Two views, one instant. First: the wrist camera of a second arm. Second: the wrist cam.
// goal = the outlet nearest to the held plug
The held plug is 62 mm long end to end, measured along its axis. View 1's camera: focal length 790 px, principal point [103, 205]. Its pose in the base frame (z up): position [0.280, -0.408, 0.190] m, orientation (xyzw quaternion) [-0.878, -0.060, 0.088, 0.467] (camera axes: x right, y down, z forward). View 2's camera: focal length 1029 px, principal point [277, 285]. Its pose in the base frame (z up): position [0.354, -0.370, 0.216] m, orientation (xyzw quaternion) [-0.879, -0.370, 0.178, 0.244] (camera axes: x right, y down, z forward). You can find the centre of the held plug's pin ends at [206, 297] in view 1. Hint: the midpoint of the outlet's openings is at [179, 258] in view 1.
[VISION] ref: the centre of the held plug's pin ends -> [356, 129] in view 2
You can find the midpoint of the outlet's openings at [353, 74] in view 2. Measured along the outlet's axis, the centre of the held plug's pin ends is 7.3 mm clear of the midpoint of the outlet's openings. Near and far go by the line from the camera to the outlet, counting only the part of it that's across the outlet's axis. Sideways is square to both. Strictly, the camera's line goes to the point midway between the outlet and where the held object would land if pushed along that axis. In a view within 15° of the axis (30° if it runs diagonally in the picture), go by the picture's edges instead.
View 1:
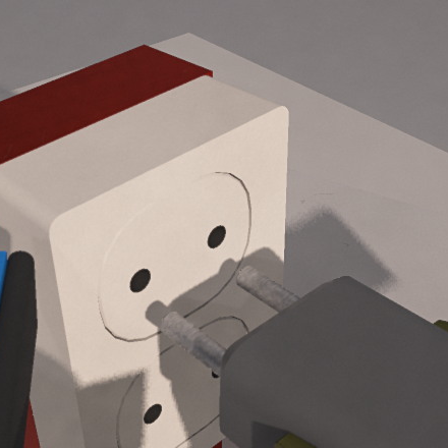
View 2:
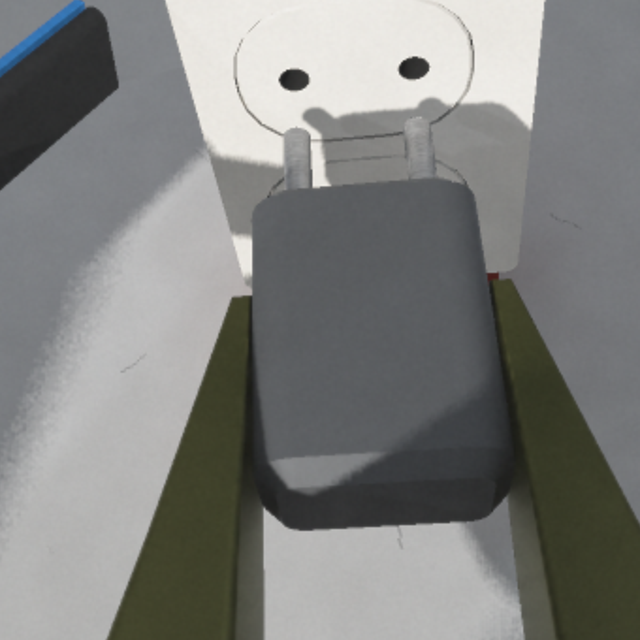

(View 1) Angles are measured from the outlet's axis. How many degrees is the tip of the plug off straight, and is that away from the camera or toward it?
2°, toward the camera

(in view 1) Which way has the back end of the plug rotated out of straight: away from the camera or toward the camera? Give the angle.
Away from the camera, 2°

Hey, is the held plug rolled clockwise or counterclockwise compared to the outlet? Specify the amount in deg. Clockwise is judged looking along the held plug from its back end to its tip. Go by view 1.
1° clockwise

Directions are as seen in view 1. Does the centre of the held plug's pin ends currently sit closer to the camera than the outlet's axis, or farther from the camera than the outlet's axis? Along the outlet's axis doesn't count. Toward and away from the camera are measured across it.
Farther

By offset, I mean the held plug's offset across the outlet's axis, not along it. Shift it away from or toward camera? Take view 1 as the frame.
Toward
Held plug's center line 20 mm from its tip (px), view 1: [290, 355]
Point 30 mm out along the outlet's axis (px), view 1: [304, 340]
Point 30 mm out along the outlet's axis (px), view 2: [362, 223]
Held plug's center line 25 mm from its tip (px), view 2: [366, 259]
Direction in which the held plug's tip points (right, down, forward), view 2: [-0.02, -0.84, 0.54]
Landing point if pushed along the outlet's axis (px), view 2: [354, 96]
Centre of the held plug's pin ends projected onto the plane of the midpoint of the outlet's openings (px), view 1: [179, 279]
